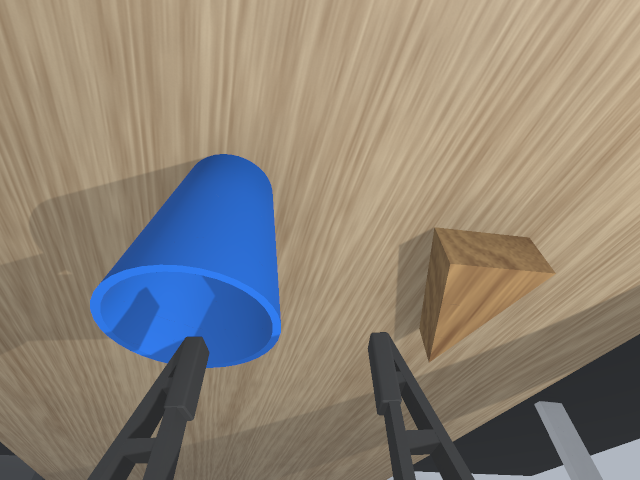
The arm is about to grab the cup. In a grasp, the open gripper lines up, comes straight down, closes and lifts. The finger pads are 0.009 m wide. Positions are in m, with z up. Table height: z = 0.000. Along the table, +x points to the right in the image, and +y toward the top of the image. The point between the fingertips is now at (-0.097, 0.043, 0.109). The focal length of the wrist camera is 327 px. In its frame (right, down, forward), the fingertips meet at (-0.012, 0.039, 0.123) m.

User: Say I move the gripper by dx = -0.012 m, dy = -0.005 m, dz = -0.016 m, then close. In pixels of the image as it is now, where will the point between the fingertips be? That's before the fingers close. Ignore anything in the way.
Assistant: (261, 314)

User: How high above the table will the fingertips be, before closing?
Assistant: 0.093 m

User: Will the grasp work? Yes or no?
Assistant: Yes

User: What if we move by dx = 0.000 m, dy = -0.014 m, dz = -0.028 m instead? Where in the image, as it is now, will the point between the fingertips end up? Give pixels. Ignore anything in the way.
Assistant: (292, 302)
